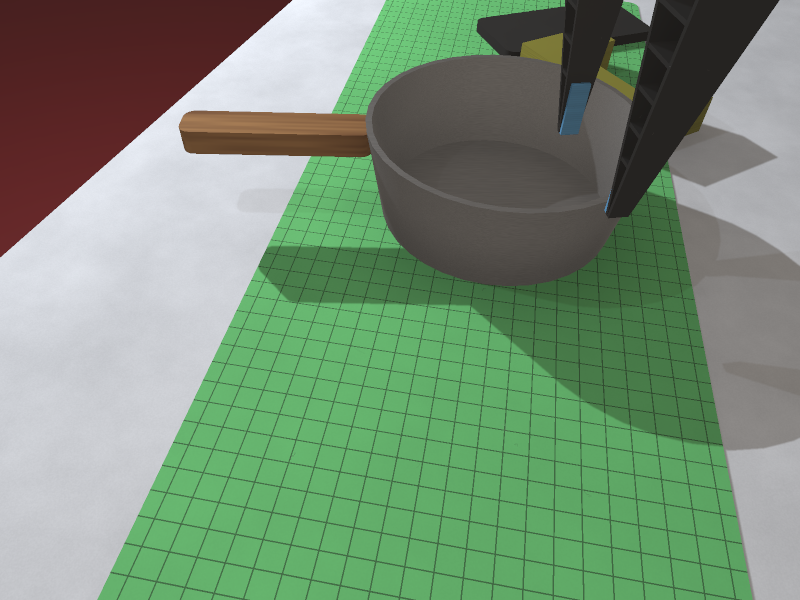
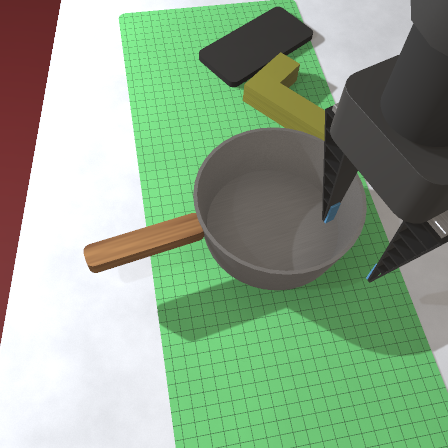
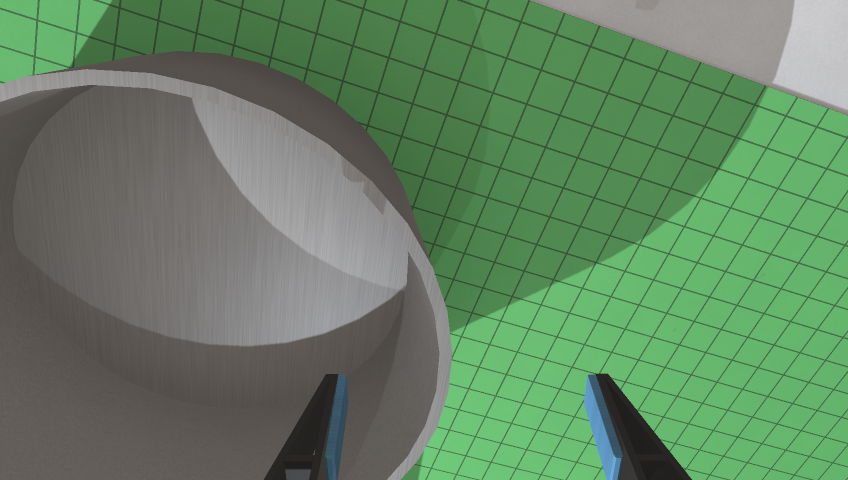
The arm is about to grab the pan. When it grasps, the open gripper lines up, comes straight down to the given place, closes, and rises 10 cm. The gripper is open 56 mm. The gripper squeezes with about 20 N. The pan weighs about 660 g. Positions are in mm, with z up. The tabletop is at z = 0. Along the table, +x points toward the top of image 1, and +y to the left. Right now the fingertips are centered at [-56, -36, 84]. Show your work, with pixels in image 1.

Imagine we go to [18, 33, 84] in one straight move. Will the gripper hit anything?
Path of the gripper's tip: [590, 170] to [428, 82]
Height above the table: 84 mm to 84 mm
Nothing is in the way.
Answer: No
